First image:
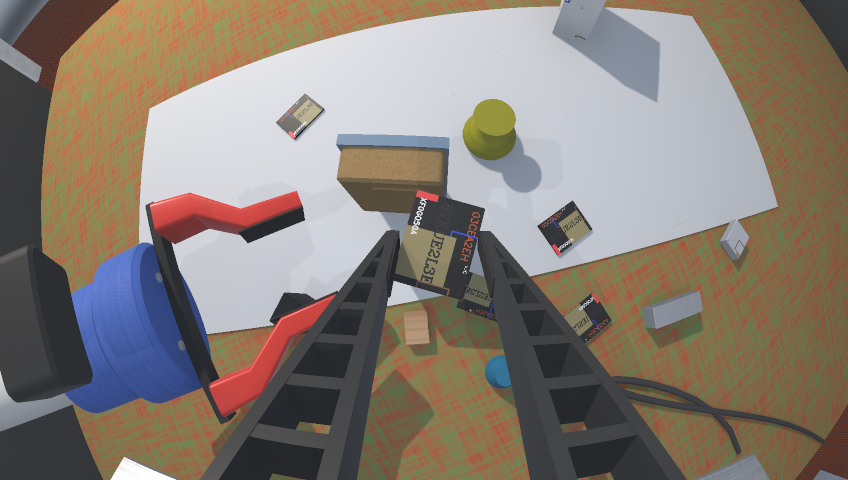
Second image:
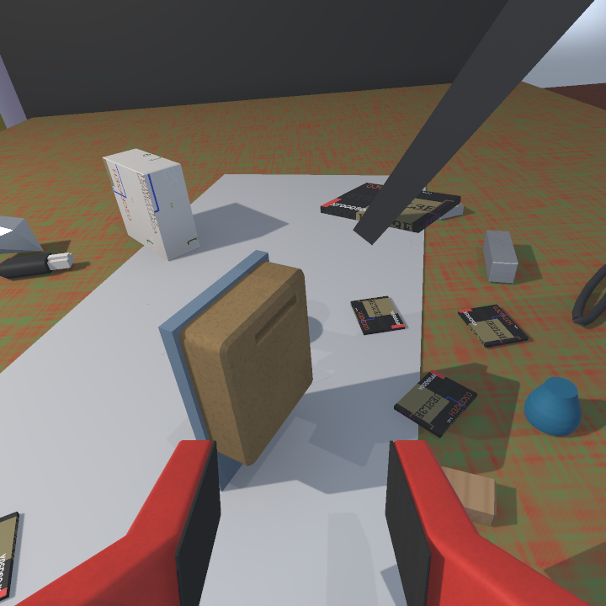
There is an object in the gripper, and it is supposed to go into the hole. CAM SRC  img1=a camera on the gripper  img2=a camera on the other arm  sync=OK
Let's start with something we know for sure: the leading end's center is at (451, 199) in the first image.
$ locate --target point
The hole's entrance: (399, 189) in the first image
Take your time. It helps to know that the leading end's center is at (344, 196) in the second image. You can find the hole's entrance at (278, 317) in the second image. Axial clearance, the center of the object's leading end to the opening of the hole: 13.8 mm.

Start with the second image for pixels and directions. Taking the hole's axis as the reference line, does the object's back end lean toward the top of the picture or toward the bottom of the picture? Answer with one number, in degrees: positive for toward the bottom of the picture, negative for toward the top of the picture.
3.7

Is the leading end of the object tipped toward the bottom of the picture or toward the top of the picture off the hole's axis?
up

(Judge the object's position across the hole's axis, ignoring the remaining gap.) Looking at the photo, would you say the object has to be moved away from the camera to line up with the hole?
No

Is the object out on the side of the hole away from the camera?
Yes

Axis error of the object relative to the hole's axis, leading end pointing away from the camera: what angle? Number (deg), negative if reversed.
11.4

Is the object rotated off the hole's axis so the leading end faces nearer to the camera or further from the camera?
further

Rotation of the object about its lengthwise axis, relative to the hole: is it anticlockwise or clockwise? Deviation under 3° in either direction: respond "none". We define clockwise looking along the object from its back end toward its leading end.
none
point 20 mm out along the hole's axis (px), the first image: (394, 232)
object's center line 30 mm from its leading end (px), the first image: (427, 284)
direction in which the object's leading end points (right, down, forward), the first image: [0.28, -0.94, 0.20]
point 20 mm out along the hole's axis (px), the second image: (332, 333)
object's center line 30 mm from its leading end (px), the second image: (434, 212)
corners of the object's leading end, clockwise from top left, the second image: (319, 205), (366, 182), (366, 188), (320, 212)
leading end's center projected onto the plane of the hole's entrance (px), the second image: (305, 191)
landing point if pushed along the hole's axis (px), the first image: (453, 162)

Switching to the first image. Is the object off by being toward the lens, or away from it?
Toward the lens, 36.6 mm.

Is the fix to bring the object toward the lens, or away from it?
Away from the lens, 36.6 mm.

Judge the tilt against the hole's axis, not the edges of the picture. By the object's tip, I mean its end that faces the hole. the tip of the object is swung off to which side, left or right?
right

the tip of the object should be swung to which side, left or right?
left
